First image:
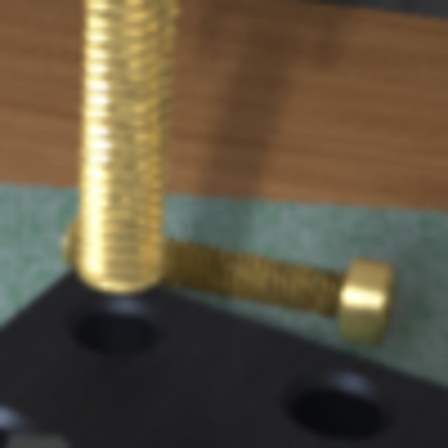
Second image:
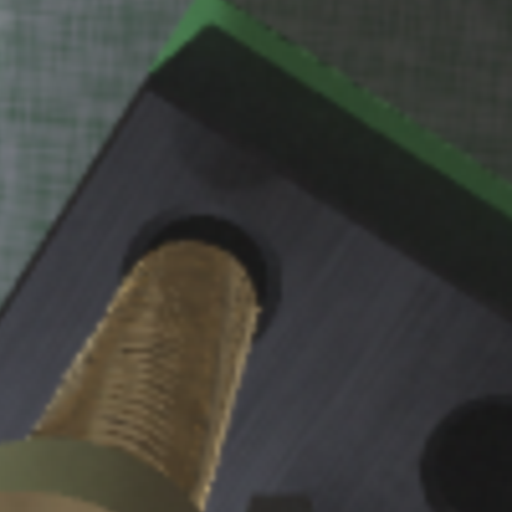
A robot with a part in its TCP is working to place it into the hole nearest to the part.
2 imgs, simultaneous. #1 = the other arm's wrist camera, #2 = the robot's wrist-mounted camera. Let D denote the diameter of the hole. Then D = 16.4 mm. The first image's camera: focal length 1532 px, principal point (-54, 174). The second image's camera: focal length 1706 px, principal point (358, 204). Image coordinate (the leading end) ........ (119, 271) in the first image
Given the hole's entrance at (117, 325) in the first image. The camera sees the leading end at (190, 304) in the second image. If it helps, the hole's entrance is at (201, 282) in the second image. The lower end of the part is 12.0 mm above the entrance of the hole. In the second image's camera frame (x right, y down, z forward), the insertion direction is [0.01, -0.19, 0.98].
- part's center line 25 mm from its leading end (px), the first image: (125, 153)
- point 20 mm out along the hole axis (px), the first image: (121, 234)
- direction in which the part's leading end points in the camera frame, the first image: [0.01, 0.89, 0.46]
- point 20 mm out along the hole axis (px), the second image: (183, 322)
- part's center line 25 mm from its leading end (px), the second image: (164, 362)
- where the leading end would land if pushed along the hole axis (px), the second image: (200, 280)
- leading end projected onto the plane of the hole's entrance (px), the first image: (116, 324)
